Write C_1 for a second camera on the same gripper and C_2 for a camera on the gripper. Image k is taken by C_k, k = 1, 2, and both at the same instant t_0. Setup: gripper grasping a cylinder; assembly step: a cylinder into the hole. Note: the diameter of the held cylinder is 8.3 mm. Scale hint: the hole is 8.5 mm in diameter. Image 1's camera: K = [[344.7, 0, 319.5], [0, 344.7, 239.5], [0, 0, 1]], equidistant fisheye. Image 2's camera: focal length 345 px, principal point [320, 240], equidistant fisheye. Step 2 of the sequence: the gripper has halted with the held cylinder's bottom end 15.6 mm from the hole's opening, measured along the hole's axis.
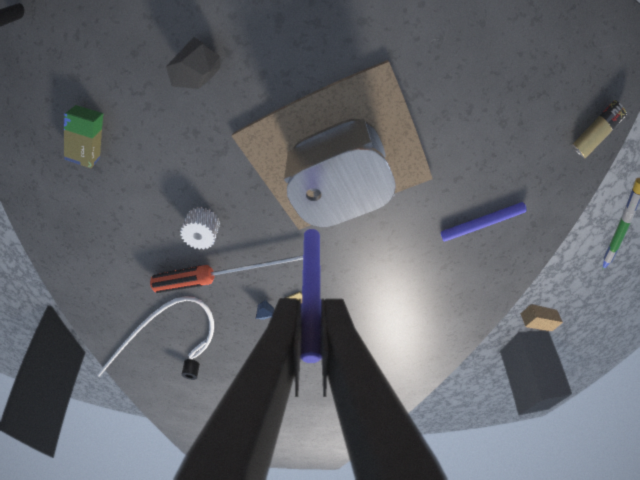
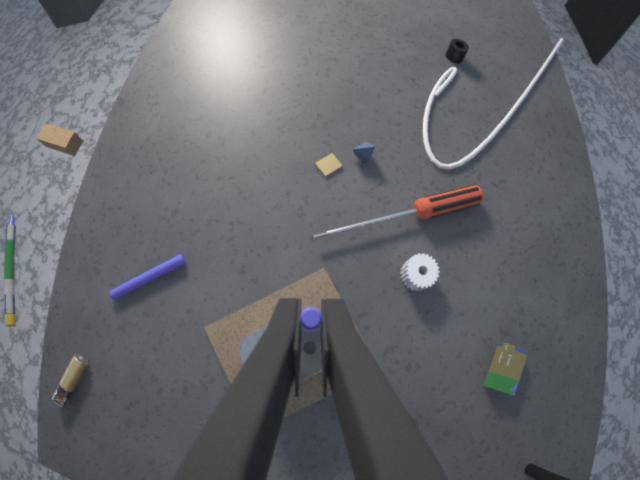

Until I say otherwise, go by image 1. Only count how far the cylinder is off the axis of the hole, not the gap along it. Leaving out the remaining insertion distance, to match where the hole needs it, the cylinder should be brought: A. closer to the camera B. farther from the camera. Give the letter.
A
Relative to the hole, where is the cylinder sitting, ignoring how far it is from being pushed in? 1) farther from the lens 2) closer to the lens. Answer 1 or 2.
1
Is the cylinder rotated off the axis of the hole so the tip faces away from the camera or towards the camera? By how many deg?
0 degrees
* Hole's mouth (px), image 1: [313, 194]
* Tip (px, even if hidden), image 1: [311, 233]
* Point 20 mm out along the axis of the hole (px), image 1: [313, 218]
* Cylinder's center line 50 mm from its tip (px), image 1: [311, 312]
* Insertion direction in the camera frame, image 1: [-0.01, -0.69, 0.73]
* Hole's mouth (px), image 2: [309, 348]
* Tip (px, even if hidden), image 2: [311, 325]
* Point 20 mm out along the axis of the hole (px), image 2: [309, 349]
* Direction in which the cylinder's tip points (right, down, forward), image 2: [-0.03, 0.28, 0.96]
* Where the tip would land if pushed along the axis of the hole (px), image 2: [311, 326]
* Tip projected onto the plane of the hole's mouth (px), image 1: [312, 214]
